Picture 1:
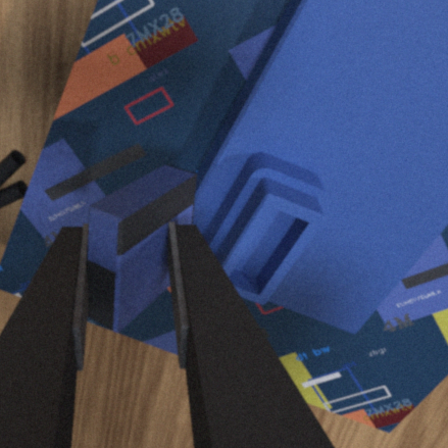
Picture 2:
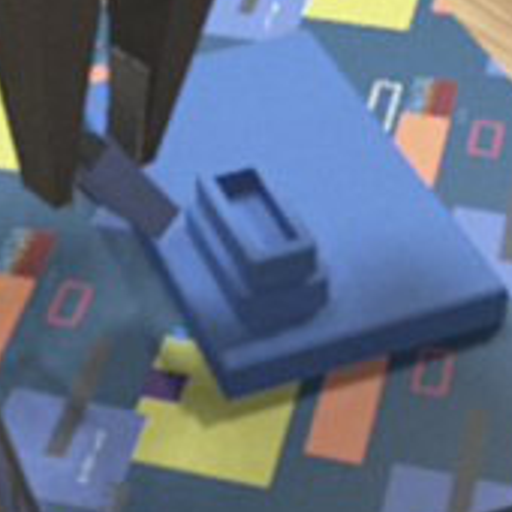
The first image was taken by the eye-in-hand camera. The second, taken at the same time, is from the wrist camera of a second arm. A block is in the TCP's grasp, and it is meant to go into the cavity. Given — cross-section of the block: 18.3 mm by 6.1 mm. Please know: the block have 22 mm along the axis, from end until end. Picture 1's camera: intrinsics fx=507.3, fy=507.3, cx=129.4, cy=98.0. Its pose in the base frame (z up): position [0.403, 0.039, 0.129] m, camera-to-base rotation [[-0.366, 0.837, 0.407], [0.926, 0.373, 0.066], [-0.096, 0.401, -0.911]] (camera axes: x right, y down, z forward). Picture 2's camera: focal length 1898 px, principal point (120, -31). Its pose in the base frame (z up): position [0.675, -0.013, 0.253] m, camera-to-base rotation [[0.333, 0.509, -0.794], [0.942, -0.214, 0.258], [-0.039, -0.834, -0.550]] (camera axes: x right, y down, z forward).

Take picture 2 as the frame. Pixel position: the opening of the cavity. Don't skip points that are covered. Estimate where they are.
(255, 207)
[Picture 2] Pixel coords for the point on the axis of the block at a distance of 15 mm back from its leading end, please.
(86, 158)
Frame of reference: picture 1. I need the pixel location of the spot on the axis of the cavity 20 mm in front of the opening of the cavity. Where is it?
(285, 342)
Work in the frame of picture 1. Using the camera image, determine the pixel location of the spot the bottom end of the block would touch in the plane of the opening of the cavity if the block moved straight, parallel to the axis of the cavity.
(179, 203)
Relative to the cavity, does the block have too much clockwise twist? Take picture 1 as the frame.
No.
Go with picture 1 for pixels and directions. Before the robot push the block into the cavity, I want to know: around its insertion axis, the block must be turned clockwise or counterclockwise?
Clockwise
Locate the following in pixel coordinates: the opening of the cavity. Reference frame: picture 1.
(265, 253)
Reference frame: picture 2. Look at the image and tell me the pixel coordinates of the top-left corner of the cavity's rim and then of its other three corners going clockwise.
(212, 176), (253, 166), (300, 238), (258, 250)
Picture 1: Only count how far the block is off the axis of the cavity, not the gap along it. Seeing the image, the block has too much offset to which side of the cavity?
The left
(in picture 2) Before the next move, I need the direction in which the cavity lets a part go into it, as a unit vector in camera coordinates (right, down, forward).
[0.04, 0.83, 0.55]
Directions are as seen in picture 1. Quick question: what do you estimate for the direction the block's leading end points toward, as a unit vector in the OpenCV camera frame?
[0.58, -0.18, 0.79]
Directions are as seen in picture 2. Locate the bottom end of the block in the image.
(135, 206)
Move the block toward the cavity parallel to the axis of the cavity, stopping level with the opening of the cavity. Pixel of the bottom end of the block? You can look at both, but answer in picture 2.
(136, 223)
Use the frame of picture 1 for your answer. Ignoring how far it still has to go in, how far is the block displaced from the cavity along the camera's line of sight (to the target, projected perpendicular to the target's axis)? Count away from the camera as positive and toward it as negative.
-13 mm
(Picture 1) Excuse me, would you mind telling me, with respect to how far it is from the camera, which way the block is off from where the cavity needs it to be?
Too near the camera
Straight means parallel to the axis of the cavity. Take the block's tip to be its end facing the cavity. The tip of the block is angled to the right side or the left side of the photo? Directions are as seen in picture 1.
It is angled to the right side.
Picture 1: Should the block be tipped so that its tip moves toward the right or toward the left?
Its tip should move toward the left.
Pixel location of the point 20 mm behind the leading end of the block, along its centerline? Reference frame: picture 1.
(109, 265)
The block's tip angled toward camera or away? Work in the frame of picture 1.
away
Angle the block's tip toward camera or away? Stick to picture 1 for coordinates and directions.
toward
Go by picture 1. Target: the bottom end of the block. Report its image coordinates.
(178, 215)
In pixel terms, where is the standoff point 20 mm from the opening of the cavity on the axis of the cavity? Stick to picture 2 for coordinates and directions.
(255, 109)
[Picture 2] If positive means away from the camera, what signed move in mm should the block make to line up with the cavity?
+4 mm
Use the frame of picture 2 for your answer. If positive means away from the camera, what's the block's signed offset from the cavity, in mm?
-4 mm
